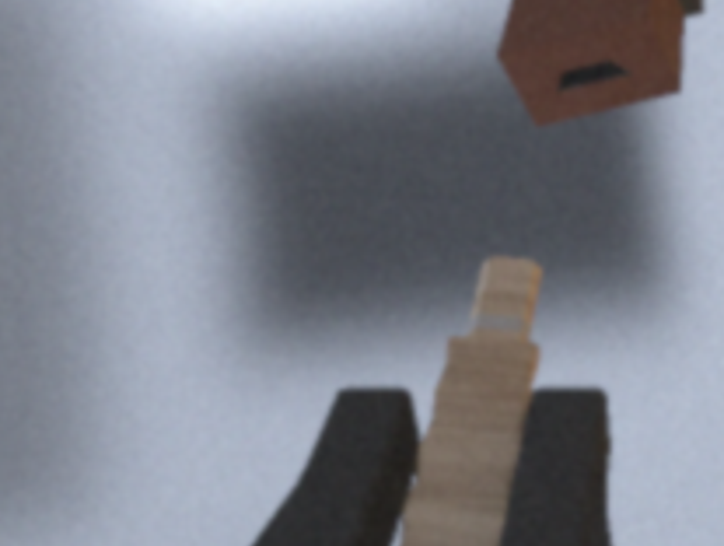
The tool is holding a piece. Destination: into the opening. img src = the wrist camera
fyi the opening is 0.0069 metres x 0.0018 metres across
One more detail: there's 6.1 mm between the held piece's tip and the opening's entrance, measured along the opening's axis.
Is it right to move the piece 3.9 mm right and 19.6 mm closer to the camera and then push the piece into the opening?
Not yet. Roll the piece 25° counterclockwise, as seen from its rear end. Then make that move, and slide it straight in.
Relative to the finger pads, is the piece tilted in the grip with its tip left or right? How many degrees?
0°
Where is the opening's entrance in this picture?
(590, 74)
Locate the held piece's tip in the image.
(512, 262)
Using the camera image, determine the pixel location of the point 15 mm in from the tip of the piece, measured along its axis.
(484, 398)
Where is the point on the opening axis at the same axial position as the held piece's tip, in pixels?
(583, 120)
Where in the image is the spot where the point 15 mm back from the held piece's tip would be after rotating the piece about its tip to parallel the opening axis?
(485, 399)
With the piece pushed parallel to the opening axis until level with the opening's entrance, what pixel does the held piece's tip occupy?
(522, 215)
